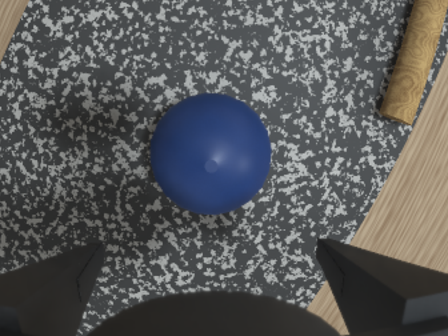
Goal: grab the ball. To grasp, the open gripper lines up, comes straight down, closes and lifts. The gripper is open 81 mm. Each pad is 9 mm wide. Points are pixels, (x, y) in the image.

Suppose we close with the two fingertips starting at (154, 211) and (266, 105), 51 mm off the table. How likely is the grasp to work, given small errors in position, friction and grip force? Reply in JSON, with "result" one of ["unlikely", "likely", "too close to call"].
{"result": "too close to call"}
